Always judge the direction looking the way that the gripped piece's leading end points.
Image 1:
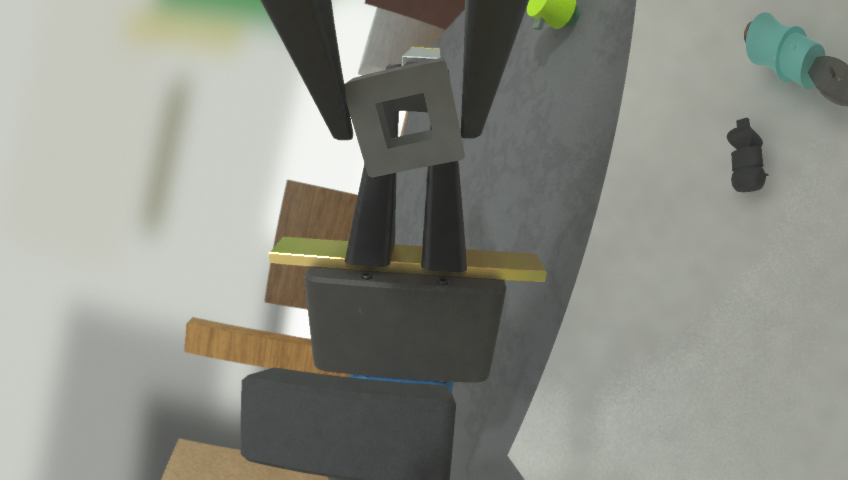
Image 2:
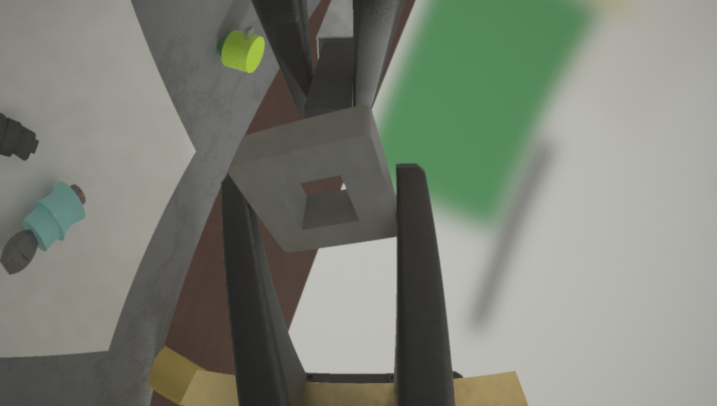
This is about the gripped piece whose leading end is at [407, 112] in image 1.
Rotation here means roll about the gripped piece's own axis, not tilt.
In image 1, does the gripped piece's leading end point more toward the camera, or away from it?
away
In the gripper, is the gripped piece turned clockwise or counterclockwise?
counterclockwise
